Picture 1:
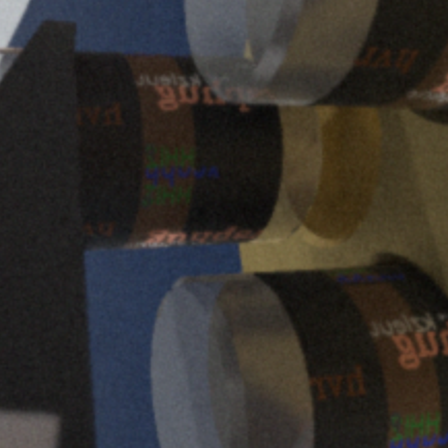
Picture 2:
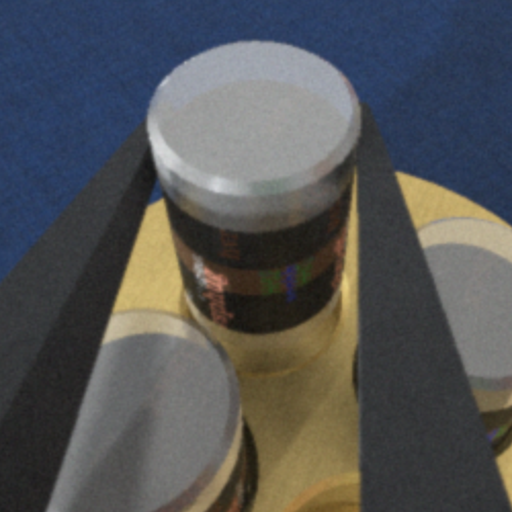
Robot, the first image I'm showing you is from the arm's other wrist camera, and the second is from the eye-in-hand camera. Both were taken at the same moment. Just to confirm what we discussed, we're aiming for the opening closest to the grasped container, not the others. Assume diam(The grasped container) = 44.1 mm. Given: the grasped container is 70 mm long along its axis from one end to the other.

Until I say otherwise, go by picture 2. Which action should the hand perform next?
Move the grasped container 1 mm farther from the camera. Then guide it straight in.
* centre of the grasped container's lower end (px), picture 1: [277, 149]
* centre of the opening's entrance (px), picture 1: [317, 146]
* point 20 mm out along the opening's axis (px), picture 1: [246, 146]
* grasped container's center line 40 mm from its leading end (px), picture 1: [120, 150]
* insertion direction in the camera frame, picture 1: [0.95, 0.02, 0.31]
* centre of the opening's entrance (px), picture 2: [265, 295]
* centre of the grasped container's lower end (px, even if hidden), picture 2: [264, 277]
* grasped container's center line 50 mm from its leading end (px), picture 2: [258, 166]
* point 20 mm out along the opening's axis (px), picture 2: [264, 259]
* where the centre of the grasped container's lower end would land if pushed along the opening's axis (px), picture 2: [264, 298]
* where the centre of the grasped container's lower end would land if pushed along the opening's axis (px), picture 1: [319, 150]
